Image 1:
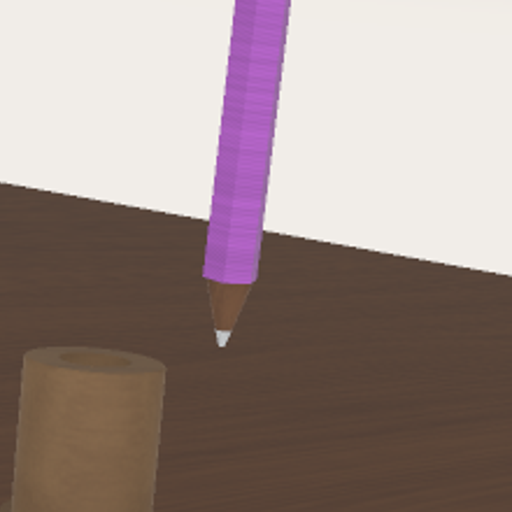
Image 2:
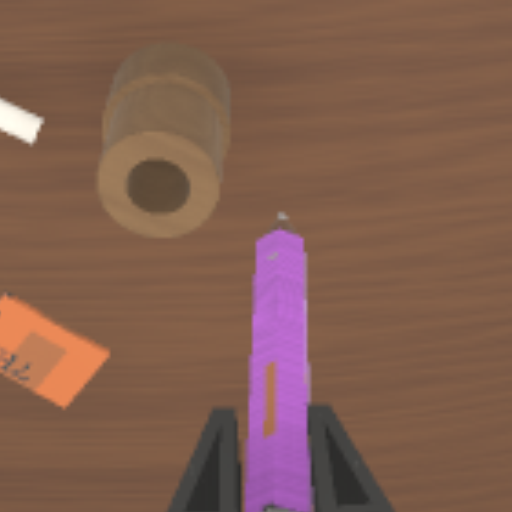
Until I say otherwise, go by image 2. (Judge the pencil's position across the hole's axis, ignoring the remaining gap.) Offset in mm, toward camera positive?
-4.2 mm
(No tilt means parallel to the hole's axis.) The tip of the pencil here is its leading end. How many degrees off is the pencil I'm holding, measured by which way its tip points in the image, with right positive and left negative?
2.5°
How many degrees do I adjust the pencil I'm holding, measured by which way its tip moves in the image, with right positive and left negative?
-2.5°
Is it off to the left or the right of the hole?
right
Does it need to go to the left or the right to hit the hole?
left
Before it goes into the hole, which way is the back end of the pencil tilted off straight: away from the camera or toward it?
The back end is tilted 4.7° away from the camera.
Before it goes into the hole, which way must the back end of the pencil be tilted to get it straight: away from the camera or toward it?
The back end must be tilted 4.7° toward the camera.
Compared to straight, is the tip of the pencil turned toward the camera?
Yes
